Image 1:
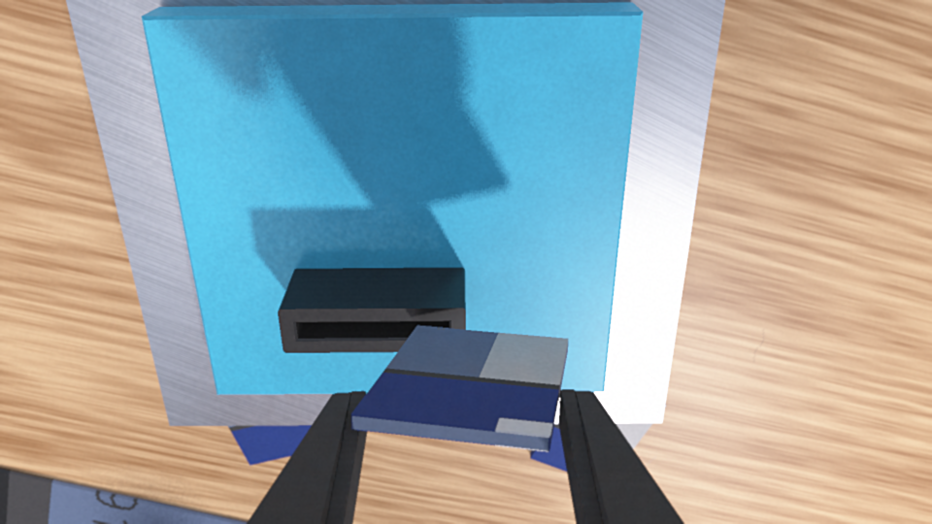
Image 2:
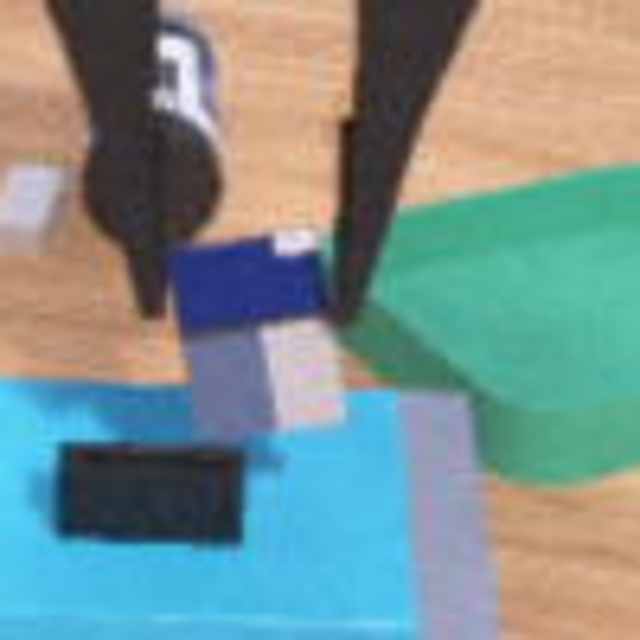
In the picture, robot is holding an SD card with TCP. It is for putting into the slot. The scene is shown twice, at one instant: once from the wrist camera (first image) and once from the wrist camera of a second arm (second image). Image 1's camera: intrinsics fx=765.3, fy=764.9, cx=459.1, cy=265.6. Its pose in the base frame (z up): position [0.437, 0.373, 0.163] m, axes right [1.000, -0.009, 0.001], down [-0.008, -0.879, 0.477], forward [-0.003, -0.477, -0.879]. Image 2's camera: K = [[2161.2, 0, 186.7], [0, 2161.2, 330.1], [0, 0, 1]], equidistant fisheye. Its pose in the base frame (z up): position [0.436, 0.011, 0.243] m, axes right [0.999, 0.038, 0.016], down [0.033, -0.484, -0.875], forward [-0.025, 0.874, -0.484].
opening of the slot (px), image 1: (373, 331)
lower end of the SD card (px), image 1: (491, 337)
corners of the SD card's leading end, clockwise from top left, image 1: (417, 325), (568, 337), (568, 350), (417, 337)
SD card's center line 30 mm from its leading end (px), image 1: (451, 425)
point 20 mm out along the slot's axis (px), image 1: (359, 409)
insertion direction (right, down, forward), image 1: [0.00, -0.48, 0.88]
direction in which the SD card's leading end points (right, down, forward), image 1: [0.20, -0.26, 0.94]
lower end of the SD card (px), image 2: (272, 431)
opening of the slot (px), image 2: (151, 458)
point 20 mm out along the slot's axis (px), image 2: (152, 349)
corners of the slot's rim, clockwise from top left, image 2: (74, 450), (230, 455), (229, 466), (72, 460)
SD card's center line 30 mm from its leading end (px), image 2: (241, 251)
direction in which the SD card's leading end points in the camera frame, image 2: [0.18, 0.95, 0.27]
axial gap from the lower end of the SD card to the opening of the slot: 0.0047 m
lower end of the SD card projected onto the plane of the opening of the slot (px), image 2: (271, 456)
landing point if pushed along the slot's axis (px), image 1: (490, 321)

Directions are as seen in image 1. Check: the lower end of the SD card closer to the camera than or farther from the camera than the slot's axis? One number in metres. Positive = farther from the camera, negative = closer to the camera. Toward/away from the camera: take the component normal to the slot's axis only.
-0.0031

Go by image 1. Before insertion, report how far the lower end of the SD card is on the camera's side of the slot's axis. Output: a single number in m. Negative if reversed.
0.0031

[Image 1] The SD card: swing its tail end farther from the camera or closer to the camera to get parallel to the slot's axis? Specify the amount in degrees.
farther, 12.1°

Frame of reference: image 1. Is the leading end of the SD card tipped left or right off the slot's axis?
right

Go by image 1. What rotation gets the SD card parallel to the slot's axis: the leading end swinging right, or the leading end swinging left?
left

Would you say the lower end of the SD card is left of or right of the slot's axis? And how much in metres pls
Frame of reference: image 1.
right, 0.0191 m

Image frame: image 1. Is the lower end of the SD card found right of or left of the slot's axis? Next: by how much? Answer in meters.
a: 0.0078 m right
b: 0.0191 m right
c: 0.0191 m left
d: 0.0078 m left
b

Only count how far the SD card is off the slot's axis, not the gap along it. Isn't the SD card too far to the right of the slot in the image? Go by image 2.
Yes

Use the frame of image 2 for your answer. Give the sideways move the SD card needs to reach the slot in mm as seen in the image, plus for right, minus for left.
-19.3 mm
